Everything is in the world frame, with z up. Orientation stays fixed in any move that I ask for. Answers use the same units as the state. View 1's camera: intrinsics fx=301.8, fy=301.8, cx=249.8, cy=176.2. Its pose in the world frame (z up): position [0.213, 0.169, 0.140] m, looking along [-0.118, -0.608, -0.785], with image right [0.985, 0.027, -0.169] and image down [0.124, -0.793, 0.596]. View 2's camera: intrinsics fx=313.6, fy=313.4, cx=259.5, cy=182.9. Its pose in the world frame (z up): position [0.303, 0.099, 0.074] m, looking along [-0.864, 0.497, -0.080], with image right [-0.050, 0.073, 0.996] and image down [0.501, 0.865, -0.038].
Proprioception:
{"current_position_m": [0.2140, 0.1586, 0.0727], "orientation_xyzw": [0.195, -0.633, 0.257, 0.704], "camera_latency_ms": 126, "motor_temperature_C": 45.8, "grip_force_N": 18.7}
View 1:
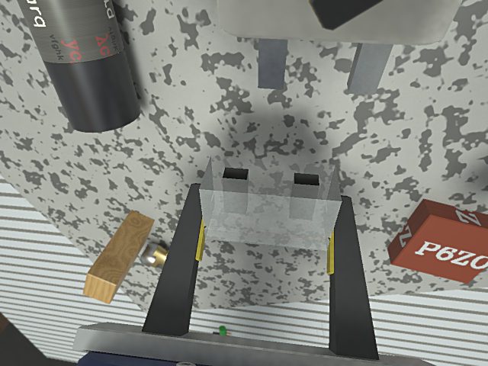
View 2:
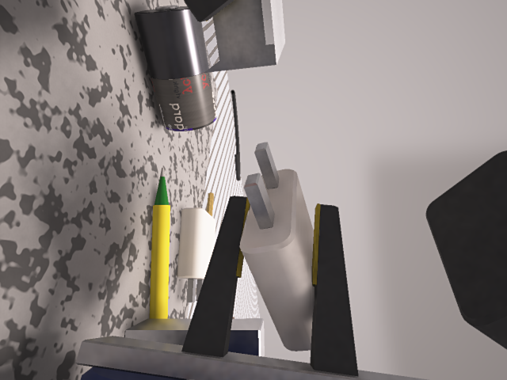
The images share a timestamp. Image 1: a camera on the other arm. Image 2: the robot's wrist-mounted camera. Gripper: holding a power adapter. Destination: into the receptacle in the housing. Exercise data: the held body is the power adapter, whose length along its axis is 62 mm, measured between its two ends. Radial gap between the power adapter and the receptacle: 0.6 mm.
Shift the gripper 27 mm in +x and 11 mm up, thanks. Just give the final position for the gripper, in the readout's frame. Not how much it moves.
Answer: [0.2410, 0.1586, 0.0837]
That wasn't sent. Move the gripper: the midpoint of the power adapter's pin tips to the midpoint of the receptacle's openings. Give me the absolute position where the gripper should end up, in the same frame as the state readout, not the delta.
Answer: [0.2049, 0.1298, 0.0731]
